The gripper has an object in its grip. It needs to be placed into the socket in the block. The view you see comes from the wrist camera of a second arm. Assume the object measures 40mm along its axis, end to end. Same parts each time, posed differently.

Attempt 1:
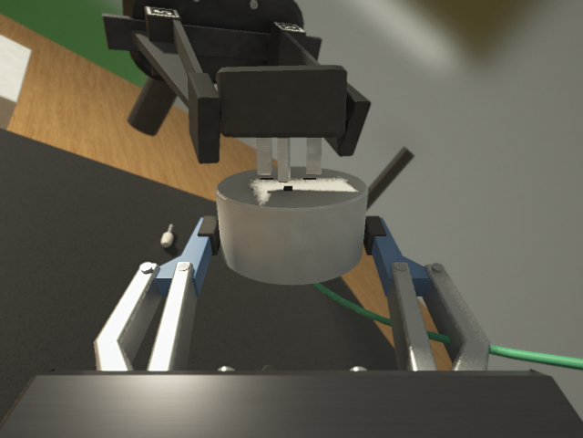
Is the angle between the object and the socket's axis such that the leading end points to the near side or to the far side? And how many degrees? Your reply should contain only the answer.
6 degrees to the near side
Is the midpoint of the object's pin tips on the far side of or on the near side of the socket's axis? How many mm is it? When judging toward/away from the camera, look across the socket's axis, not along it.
19.8 mm to the near side
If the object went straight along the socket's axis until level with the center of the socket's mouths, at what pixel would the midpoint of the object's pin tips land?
(286, 196)
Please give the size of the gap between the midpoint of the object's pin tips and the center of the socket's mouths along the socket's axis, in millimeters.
8.2

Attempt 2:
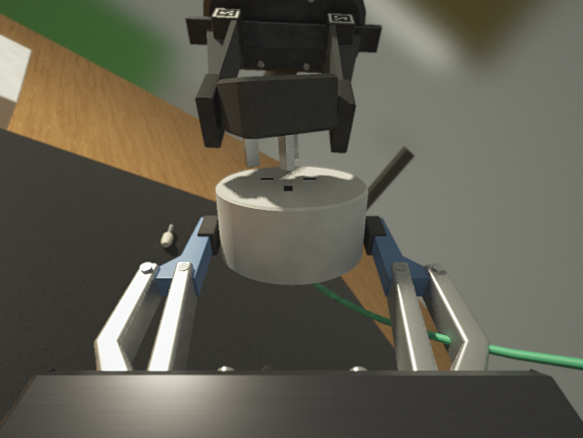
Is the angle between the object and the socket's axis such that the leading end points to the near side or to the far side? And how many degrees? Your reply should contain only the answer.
0 degrees
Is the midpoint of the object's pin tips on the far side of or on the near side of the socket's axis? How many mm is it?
4.2 mm to the far side
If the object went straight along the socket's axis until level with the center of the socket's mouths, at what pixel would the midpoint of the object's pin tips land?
(280, 181)
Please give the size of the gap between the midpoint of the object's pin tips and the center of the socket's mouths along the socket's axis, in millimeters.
7.6

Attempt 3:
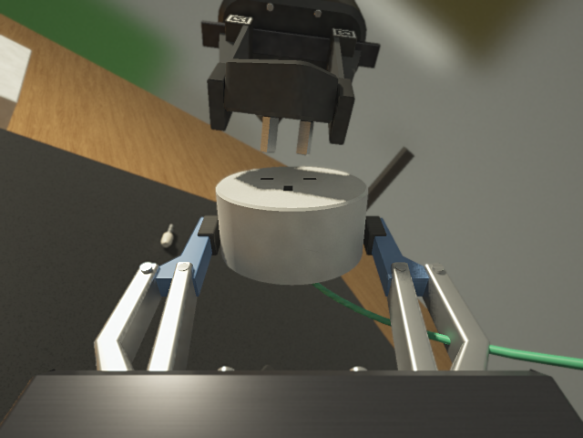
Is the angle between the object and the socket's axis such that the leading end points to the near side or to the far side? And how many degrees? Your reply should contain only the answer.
5 degrees to the near side
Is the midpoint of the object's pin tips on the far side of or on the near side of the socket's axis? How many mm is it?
17.0 mm to the far side
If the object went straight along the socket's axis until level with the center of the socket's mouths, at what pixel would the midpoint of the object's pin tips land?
(276, 175)
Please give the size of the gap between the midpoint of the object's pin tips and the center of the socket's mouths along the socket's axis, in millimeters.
12.3

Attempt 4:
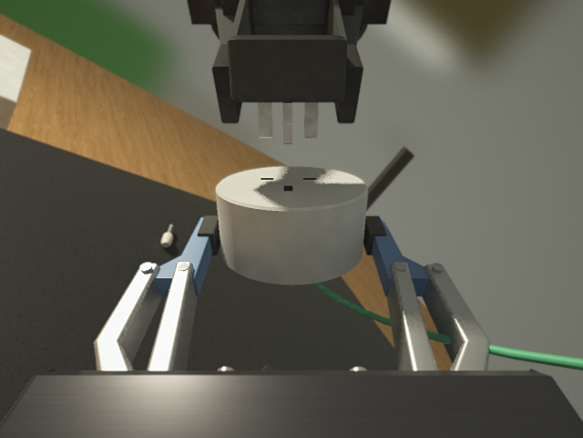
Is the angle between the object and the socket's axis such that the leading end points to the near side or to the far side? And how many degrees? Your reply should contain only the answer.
0 degrees
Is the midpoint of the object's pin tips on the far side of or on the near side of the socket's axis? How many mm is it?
0.0 mm
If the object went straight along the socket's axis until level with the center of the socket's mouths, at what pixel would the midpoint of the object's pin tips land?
(288, 183)
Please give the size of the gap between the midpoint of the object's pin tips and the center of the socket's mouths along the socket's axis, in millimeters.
20.8

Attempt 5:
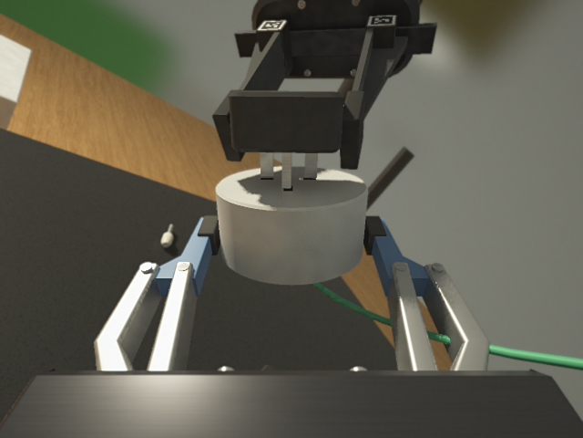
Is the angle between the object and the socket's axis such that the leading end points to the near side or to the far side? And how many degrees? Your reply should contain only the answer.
0 degrees
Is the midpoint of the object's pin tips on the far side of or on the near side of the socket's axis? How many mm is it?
2.1 mm to the near side
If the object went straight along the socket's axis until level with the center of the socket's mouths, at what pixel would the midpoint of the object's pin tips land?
(287, 185)
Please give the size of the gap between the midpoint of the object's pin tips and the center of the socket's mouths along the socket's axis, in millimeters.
1.5

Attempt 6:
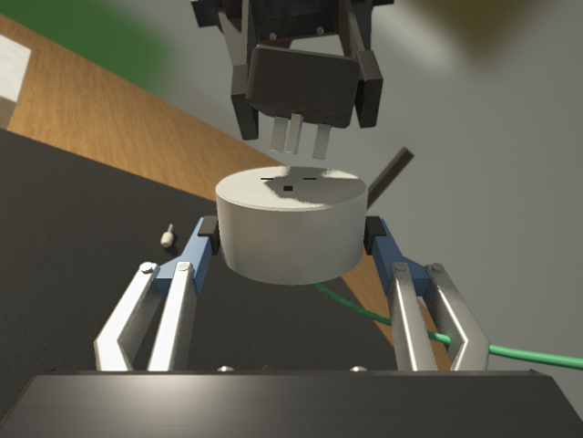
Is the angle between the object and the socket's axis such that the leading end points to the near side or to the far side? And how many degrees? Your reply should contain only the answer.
12 degrees to the near side
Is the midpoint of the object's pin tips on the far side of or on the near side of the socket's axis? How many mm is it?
2.2 mm to the far side
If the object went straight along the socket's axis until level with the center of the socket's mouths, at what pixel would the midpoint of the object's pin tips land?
(294, 182)
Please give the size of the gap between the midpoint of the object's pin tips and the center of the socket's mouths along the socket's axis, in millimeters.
14.0
